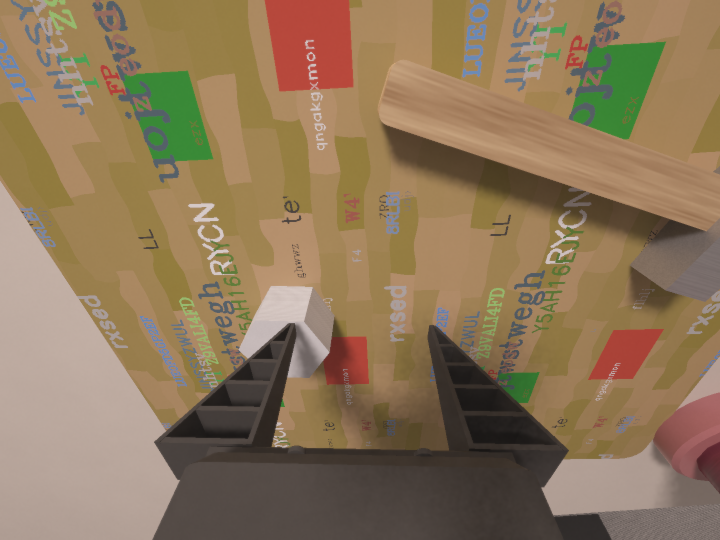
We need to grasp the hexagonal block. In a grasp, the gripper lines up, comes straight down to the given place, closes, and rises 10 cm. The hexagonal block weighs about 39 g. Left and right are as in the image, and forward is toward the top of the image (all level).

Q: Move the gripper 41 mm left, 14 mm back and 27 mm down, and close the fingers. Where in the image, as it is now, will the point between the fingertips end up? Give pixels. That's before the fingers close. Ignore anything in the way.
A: [292, 316]

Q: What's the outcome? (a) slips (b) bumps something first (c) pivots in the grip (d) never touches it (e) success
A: e

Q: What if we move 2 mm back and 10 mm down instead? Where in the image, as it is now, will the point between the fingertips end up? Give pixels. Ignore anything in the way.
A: [362, 320]
